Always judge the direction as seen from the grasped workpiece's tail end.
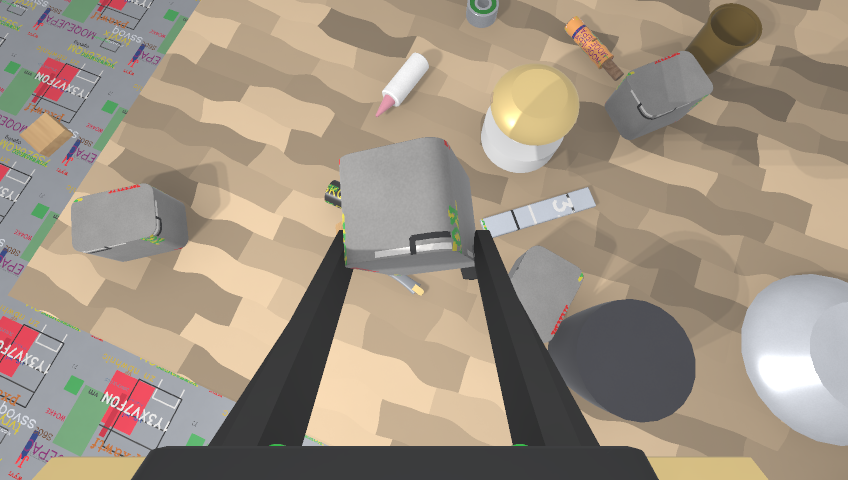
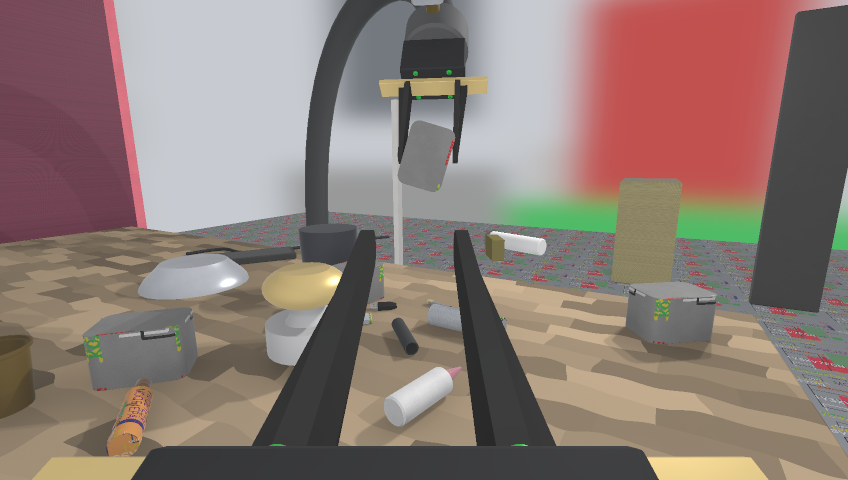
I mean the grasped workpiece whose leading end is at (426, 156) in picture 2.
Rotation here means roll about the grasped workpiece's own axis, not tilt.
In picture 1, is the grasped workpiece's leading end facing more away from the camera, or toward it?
Away

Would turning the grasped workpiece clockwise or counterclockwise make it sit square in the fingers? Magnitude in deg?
17 degrees clockwise

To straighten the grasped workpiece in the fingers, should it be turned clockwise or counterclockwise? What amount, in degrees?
17 degrees clockwise

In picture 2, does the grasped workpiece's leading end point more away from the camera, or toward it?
Toward
